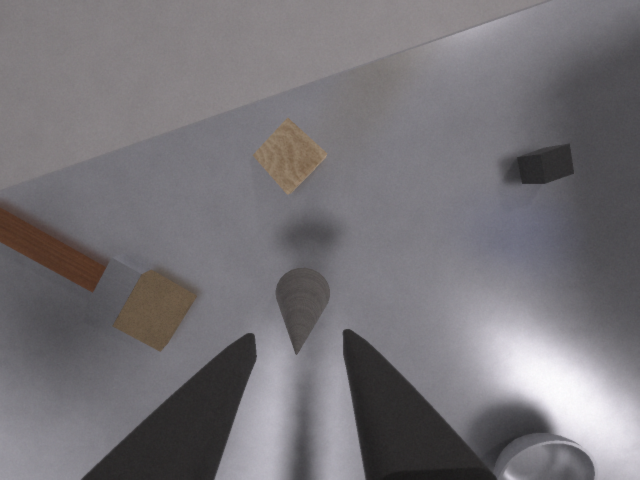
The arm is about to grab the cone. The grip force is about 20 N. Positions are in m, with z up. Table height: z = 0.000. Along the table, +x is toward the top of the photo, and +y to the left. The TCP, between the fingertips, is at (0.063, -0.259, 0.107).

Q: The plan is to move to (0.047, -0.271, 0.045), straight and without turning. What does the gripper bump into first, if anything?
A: The cone

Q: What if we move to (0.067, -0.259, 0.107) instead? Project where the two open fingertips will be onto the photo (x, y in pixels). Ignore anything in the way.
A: (255, 337) and (342, 333)

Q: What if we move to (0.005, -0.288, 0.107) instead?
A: (316, 444) and (395, 440)
